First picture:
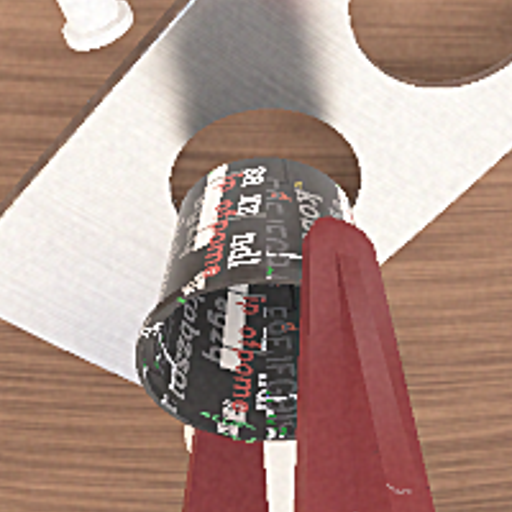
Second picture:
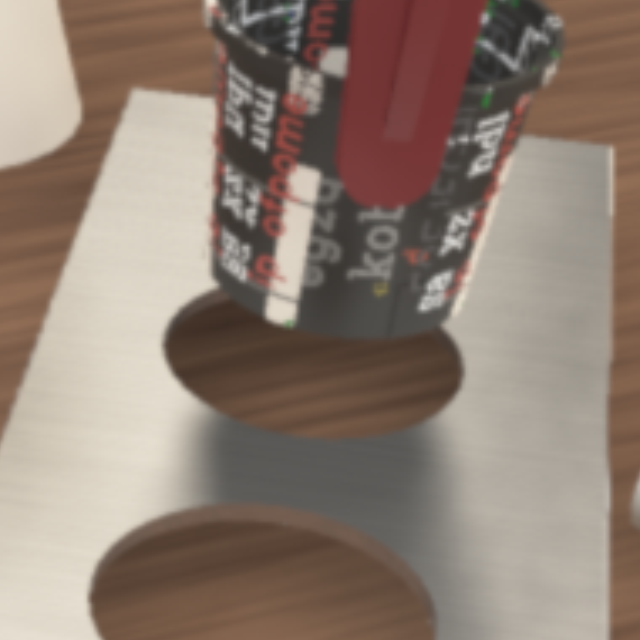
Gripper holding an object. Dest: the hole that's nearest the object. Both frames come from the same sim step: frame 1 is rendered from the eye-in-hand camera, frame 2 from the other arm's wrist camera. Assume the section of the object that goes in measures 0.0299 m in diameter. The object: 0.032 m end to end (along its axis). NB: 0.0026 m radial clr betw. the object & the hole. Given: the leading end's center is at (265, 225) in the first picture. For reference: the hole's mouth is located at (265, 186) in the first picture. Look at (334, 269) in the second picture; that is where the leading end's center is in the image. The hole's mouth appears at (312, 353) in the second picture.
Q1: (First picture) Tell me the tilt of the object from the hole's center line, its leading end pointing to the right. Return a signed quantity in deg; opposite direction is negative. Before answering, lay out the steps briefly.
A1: Leading end at (265, 225)
30 mm back along its center line: (267, 357)
If it were straight, that would be at (278, 359)
The difference has a component of 11.0 px to the left
At about 6.8 px/mm, that's 11.0 / 6.8 = 1.6 mm
Its back end leans asin(1.6 / 30) = 3° that way, so its leading end points to the right
Answer: 3
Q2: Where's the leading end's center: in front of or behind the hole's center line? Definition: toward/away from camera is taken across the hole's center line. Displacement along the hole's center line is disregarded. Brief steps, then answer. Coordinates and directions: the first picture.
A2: The first picture: leading end at (265, 225), hole at (265, 186)
The second picture: leading end at (334, 269), hole at (312, 353)
Let g be the gap along the axis, d the offset away from the first picture's camera, and s the offset to the right in the first picture
s ≈ -0.6 mm
In the first picture it looks 6.8 mm out along the axis: 0.65 g + 0.76 d = 6.8
In the second picture it looks 1.3 mm across the axis (right is positive): -0.66 d - 0.75 s = 1.3
Solving: g = 12.0 mm, d = -1.3 mm
Answer: in front
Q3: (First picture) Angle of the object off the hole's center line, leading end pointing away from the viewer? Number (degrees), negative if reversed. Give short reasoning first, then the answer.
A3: If it were straight, the object would be seen about 43° from end-on
It's seen about 42° from end-on
Its back end leans 43 - 42 = 1° toward the viewer, so its leading end points away from the viewer
Answer: 1
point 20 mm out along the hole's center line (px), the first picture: (273, 262)
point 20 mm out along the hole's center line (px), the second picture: (330, 204)
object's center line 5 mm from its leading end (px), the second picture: (341, 231)
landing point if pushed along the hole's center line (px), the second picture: (323, 357)
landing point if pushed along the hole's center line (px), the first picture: (261, 181)
